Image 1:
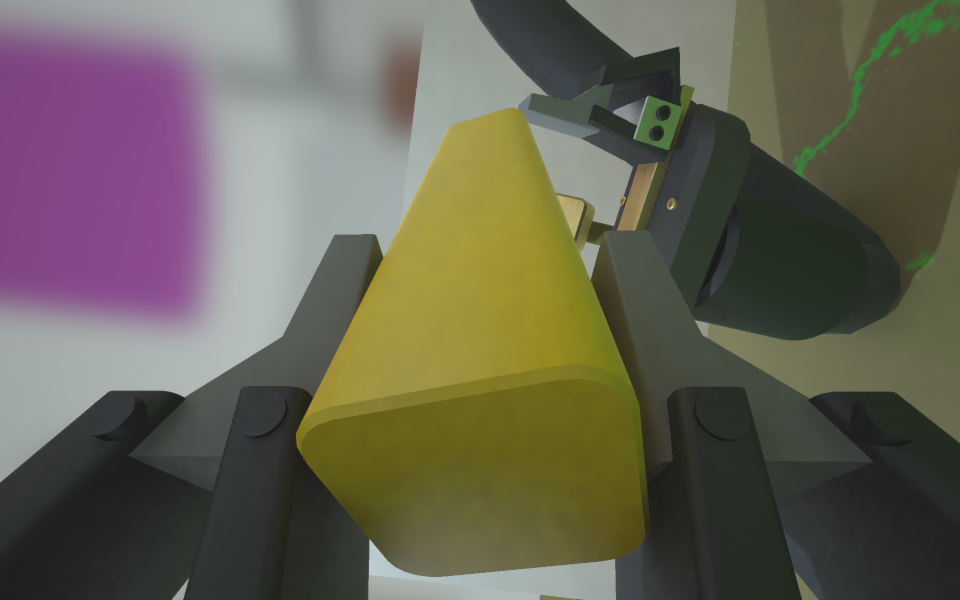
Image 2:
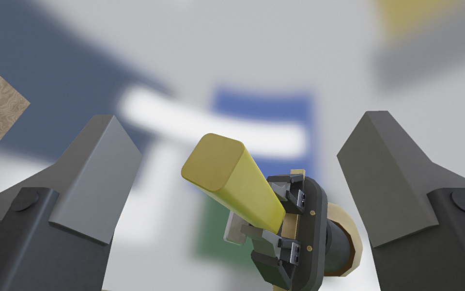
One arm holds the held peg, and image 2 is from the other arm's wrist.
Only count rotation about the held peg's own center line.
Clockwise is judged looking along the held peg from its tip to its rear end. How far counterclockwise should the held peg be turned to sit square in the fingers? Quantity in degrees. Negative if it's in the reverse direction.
14.1
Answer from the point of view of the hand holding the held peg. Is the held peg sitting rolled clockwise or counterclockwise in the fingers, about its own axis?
counterclockwise
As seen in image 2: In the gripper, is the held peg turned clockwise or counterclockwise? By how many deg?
clockwise, 14.1°
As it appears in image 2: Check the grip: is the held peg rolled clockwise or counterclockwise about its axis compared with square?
clockwise
